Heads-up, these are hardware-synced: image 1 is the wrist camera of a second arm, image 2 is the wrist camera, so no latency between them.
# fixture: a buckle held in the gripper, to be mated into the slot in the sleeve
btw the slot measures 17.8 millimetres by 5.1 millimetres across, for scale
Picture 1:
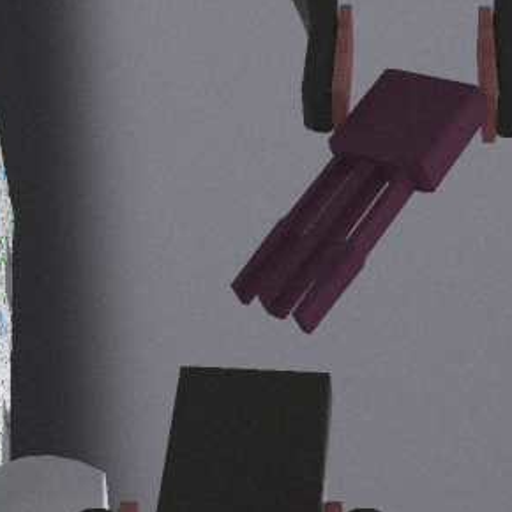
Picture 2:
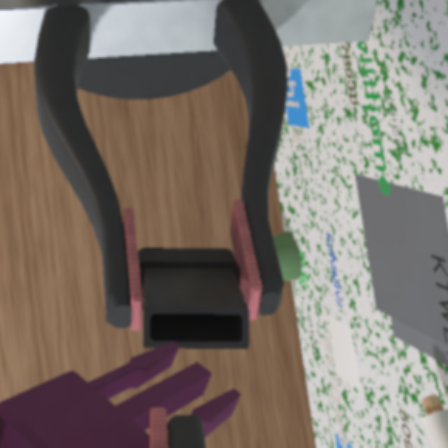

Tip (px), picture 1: [269, 309]
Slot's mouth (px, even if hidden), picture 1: [257, 381]
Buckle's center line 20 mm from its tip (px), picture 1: [346, 207]
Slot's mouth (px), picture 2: [196, 327]
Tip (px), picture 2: [201, 377]
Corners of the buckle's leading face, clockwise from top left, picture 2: [172, 340], [241, 393], [232, 415], [163, 362]
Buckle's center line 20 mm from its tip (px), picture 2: [142, 411]
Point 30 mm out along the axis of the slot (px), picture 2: [208, 387]
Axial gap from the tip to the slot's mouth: 13 mm
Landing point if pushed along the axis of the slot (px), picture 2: [197, 353]
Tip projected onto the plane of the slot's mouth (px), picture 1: [259, 395]
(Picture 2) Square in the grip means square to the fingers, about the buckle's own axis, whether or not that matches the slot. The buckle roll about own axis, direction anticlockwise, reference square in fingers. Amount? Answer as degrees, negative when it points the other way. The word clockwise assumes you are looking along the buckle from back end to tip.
-25
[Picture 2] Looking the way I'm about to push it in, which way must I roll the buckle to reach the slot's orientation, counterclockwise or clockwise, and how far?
Counterclockwise, 24°.
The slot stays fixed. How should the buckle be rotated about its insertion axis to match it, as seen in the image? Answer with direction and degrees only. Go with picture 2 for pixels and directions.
counterclockwise 24 degrees
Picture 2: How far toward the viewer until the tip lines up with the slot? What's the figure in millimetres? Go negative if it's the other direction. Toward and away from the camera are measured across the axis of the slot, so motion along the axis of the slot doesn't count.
4
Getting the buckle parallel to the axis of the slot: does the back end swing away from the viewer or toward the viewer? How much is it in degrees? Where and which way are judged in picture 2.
Away, 10°
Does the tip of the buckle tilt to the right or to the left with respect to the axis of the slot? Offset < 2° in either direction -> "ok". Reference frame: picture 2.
Right
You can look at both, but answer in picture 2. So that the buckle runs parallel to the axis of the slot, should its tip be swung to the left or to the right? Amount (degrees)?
Left, 31°
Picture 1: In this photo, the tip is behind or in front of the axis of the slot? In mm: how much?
Behind, 5 mm
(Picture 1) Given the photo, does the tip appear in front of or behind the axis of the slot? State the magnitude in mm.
Behind, 5 mm
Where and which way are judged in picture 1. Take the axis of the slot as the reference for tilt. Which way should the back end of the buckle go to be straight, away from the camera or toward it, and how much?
Away from the camera, 7 degrees.
